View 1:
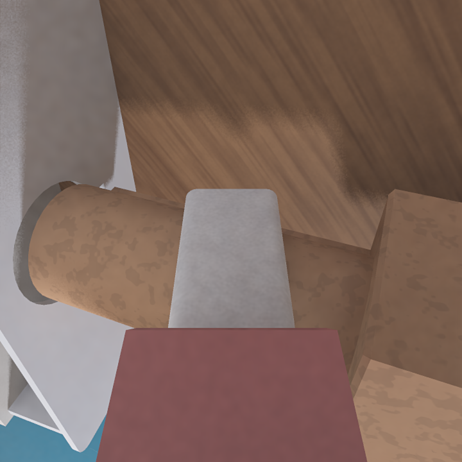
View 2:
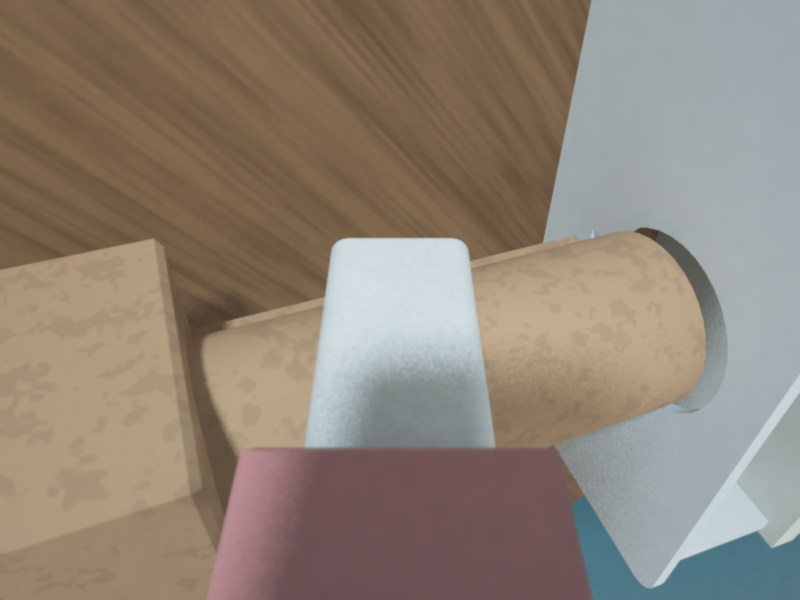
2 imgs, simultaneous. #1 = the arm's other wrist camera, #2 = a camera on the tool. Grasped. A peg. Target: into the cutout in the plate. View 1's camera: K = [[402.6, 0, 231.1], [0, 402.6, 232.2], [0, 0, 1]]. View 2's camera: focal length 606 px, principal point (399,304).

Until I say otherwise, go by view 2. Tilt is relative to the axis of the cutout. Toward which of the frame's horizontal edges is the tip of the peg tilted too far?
Toward the top edge
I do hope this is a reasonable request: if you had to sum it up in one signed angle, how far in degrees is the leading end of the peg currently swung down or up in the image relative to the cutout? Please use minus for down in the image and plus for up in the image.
+2°
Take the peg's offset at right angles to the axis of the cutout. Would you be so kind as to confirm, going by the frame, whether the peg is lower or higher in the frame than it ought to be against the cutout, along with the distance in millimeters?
Higher, 1.2 mm
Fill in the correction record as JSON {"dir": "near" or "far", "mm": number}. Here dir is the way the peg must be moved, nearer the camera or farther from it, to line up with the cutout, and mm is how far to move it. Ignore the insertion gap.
{"dir": "near", "mm": 0.8}
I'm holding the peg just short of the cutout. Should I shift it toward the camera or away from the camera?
I should shift it toward the camera.
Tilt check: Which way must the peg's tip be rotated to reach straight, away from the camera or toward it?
The tip must be rotated 2° toward the camera.
